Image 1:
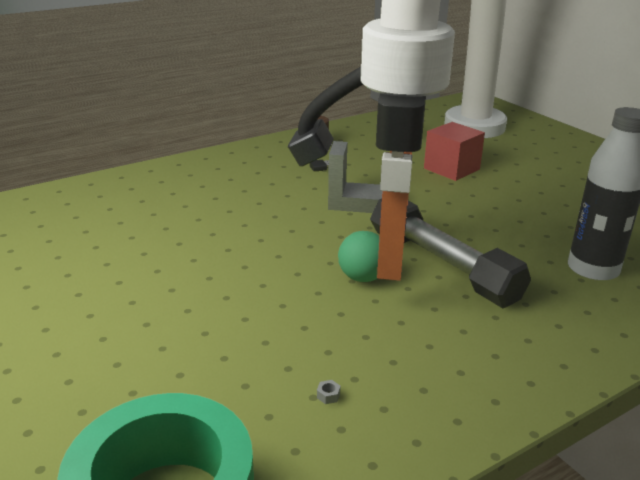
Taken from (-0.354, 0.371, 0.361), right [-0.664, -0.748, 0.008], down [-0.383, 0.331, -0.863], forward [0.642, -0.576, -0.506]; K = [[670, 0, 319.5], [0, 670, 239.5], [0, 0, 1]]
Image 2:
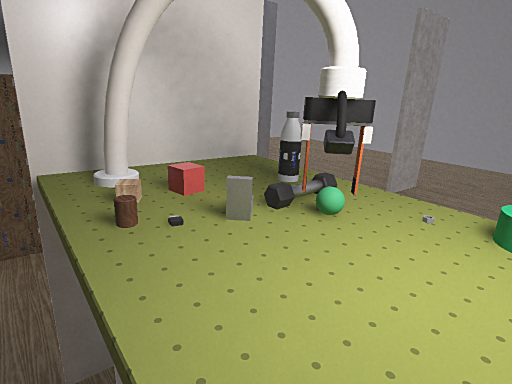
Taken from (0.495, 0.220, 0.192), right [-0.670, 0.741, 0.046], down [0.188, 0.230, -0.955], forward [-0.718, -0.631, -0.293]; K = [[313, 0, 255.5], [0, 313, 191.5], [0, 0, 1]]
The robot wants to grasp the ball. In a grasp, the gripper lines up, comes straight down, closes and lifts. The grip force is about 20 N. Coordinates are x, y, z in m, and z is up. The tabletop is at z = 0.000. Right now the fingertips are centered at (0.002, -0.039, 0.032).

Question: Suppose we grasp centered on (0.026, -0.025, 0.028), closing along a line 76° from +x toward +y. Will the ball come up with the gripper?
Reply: Yes.
